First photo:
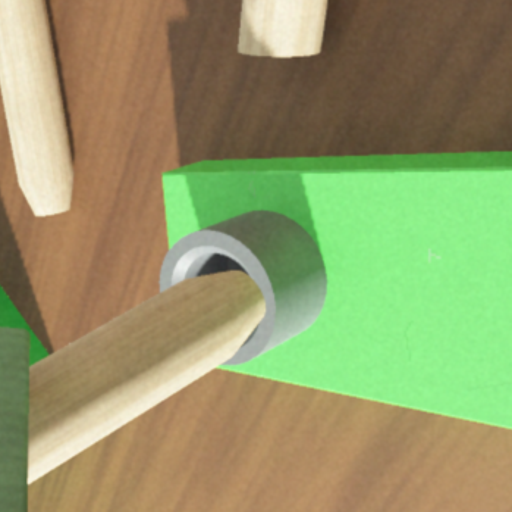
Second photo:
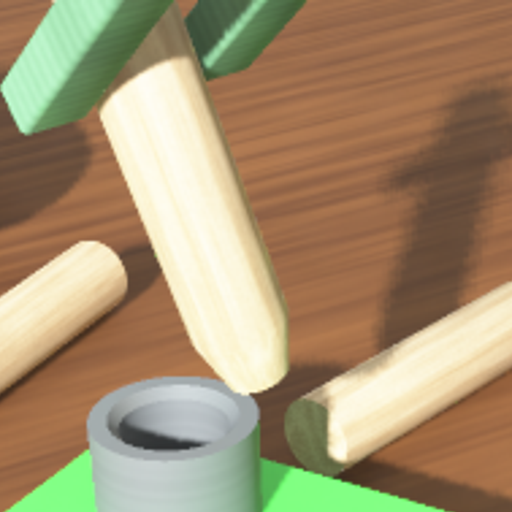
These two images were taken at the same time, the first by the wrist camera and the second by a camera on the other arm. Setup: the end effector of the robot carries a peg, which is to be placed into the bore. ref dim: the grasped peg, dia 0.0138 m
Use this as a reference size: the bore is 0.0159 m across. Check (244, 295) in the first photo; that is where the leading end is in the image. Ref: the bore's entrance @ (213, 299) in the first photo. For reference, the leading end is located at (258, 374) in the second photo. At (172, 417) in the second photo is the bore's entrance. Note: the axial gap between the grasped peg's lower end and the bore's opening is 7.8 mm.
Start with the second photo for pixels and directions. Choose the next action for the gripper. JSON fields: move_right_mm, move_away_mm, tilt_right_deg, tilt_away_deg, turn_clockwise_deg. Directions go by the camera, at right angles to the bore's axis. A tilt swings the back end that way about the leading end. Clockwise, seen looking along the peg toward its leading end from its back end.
{"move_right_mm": -12.3, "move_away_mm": 3.4, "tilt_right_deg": 17, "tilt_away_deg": 3, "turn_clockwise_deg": 0}

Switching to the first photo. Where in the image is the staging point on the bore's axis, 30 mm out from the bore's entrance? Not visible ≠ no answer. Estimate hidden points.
(92, 354)

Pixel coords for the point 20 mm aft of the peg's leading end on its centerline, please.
(144, 355)

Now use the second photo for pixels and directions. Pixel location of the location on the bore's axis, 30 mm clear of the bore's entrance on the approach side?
(158, 217)

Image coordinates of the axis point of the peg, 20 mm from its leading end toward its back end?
(210, 249)

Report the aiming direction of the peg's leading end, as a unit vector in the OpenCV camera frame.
[0.33, 0.73, 0.60]

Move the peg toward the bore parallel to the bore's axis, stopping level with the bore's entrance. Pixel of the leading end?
(260, 424)

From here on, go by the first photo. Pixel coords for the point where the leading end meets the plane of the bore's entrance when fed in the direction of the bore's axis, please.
(273, 282)

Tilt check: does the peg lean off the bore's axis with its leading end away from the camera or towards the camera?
towards

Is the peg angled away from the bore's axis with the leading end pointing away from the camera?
no
